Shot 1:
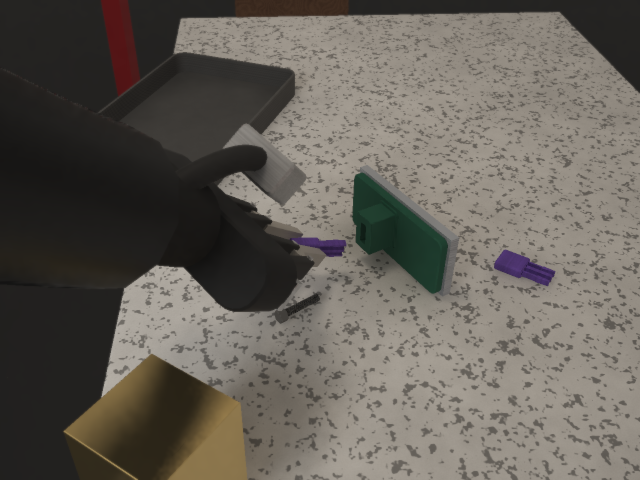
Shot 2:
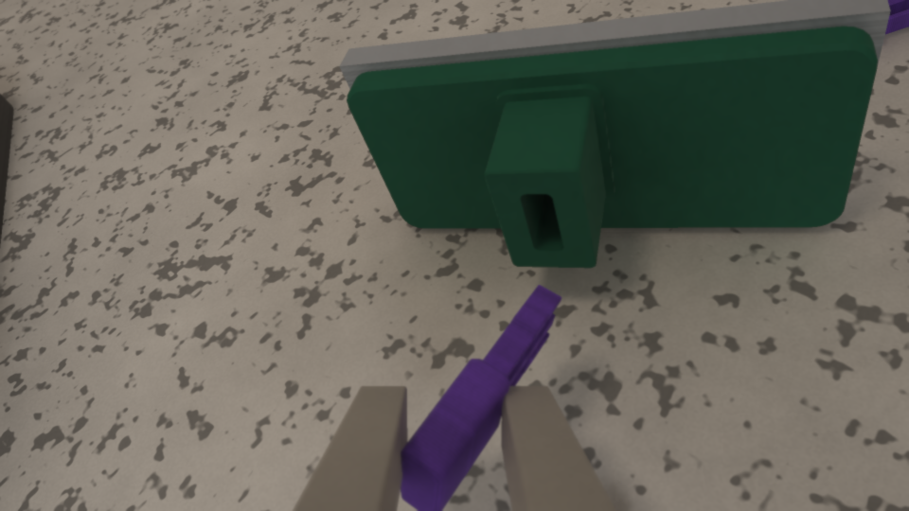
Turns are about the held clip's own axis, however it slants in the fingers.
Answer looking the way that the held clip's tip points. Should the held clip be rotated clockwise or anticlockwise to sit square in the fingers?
Anticlockwise

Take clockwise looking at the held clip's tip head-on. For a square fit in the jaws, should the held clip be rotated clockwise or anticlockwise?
Clockwise

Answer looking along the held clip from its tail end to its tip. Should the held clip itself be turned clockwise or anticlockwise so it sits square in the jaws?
Anticlockwise
